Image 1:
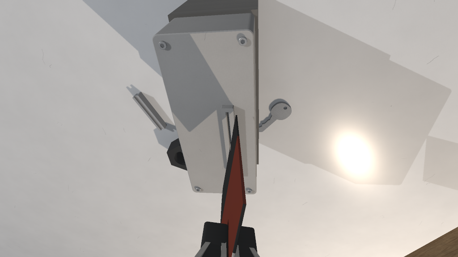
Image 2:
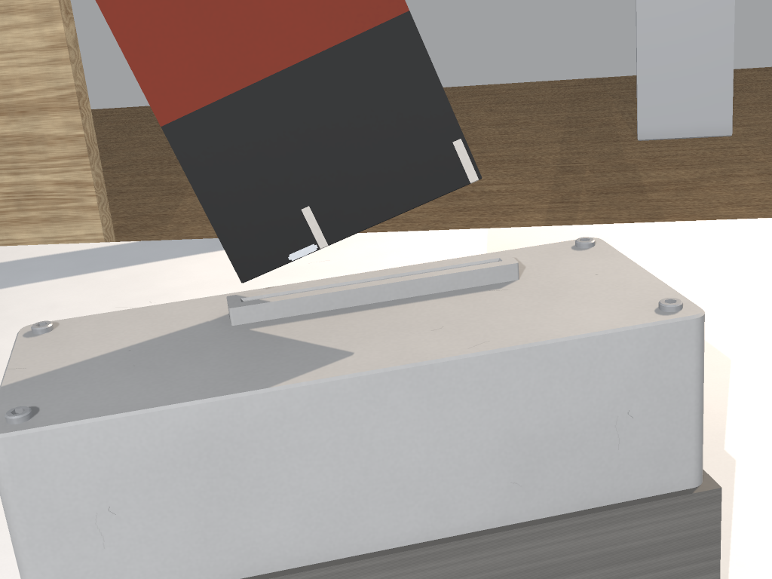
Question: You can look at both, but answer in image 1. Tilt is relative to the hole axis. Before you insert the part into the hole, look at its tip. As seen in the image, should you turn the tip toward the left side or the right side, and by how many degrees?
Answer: The right side, 3.3 degrees

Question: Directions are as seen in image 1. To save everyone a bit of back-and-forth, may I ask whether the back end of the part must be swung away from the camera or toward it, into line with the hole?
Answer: Away

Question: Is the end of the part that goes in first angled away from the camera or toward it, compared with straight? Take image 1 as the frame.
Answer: away

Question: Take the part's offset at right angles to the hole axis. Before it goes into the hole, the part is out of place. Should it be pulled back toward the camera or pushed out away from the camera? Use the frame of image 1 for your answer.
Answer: Pushed out

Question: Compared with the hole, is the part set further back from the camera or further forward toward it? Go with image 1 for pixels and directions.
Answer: Further forward

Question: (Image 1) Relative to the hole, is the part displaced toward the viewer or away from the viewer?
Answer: Toward the viewer

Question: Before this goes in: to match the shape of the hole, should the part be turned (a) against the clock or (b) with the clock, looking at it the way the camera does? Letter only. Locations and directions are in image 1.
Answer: a

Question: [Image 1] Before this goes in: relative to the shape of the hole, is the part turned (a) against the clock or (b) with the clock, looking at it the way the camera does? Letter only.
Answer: b

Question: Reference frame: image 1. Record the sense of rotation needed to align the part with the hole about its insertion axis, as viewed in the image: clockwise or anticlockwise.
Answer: anticlockwise
